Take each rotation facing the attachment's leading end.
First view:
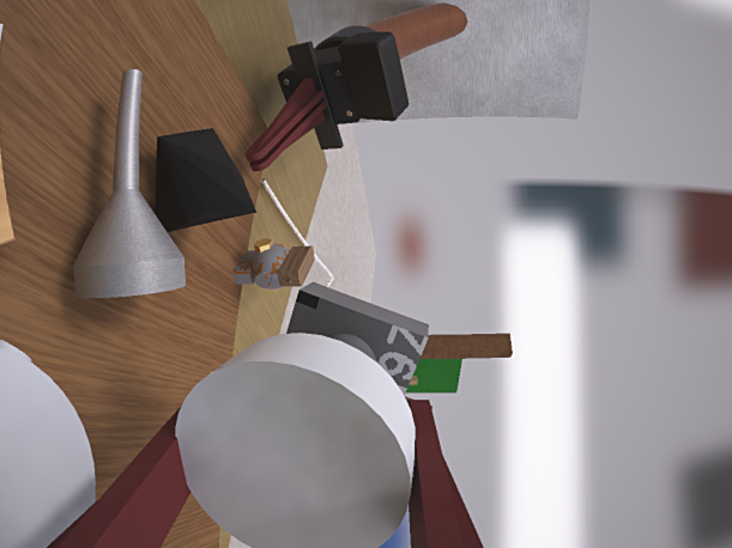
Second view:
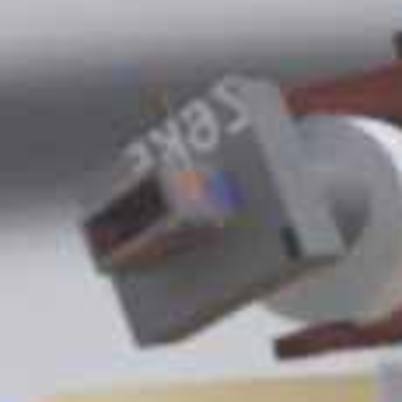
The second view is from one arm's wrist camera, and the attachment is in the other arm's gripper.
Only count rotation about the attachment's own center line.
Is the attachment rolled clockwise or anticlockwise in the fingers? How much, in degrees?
17° anticlockwise

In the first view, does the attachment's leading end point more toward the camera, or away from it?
away
